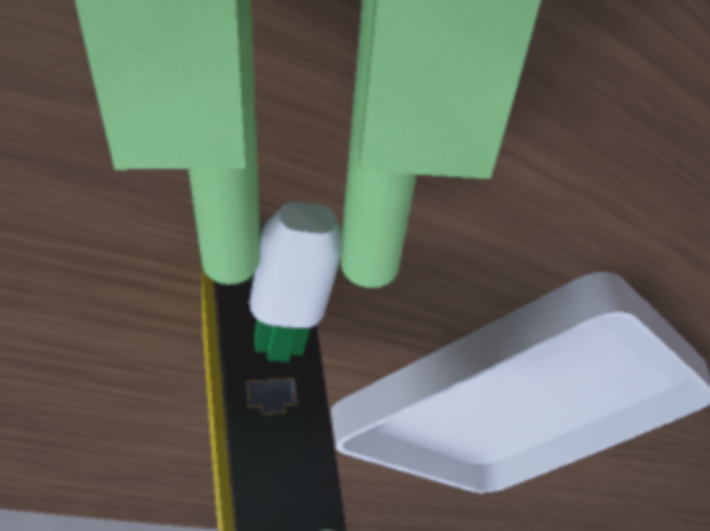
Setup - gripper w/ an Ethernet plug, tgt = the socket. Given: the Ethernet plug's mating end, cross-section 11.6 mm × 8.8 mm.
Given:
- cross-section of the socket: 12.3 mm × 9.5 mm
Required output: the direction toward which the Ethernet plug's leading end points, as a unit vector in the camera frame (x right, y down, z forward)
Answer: [-0.13, 0.46, 0.88]

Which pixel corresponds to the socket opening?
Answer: [271, 392]

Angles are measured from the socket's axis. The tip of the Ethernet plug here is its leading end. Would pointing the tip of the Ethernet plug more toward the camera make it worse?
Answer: Yes

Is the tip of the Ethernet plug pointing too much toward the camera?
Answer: Yes

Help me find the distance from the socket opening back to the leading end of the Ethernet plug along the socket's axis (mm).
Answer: 20.7 mm

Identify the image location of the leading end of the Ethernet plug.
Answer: [278, 342]

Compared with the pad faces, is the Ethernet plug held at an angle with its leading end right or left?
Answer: left

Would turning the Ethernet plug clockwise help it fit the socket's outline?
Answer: No.

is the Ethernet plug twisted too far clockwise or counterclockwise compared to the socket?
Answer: clockwise

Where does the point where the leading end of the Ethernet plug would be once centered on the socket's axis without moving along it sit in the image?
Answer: [277, 354]

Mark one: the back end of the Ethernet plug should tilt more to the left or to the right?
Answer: left

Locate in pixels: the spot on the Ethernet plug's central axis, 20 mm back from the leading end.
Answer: [290, 293]

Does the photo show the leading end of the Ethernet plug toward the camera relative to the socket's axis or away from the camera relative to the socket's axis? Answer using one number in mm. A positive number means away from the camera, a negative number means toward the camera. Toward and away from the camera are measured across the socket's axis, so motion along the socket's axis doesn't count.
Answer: 3.3

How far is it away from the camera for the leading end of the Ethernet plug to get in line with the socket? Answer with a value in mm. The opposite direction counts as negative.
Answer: -3.3

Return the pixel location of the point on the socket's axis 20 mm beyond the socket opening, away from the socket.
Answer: [276, 355]

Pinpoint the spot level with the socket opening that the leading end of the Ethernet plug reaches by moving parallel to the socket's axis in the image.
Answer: [273, 381]

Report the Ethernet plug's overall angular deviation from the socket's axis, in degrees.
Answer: 4 degrees
